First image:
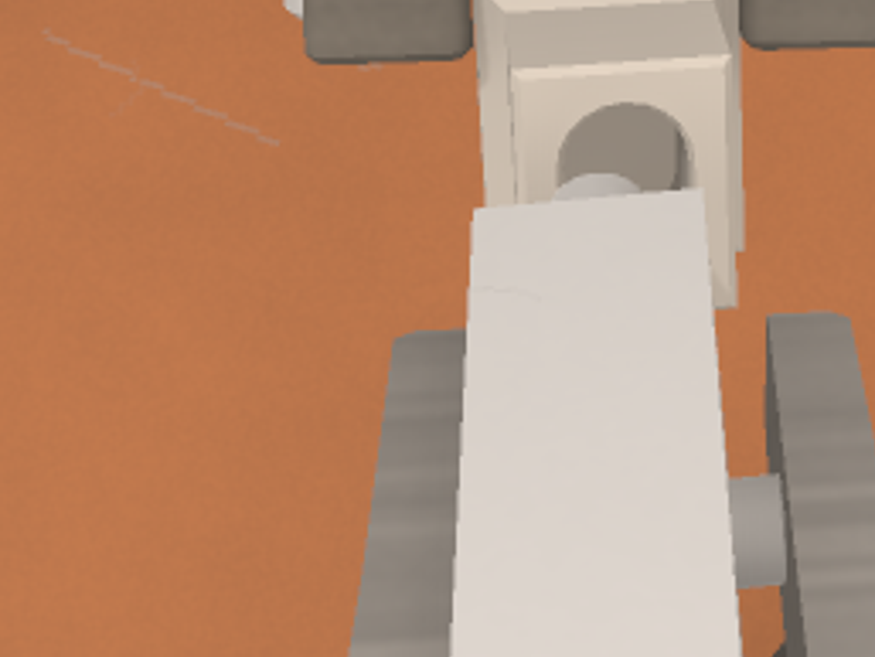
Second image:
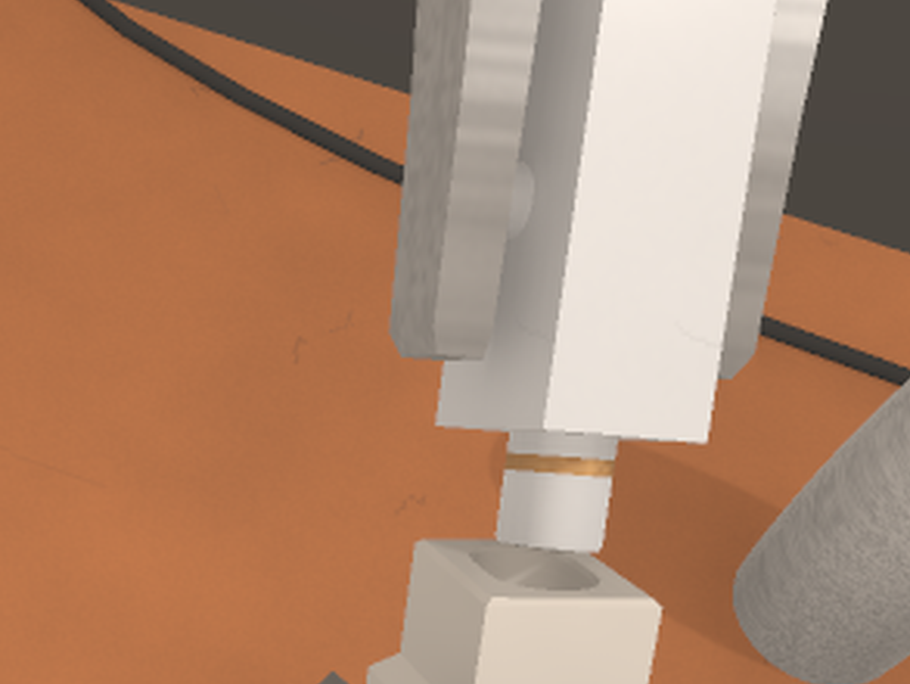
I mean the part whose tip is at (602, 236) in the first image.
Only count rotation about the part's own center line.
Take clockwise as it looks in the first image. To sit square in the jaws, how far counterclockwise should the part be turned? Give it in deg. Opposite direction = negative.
-3.6
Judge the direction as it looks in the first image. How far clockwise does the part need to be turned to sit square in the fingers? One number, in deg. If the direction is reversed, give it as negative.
3.6
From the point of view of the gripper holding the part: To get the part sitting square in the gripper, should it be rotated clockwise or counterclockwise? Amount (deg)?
3.6 degrees clockwise
